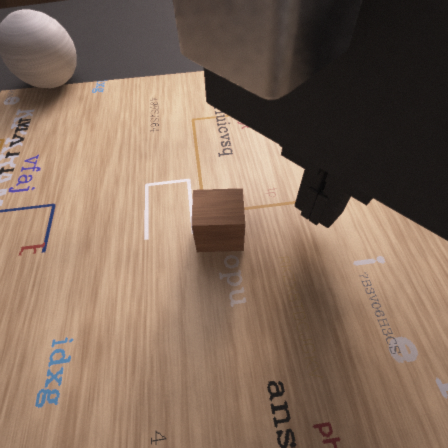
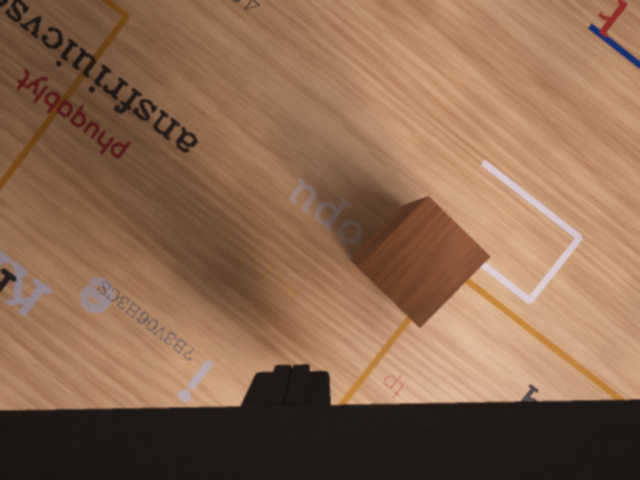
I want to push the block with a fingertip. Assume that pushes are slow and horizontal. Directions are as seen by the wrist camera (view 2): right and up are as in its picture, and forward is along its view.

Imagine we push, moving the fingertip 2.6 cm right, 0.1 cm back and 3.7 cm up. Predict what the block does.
It slides, and turns clockwise by about 10° (seen from above).

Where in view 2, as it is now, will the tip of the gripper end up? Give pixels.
[378, 275]

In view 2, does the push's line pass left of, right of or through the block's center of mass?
Left of it

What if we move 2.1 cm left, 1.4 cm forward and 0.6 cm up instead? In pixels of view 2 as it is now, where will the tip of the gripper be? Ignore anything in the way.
[235, 359]
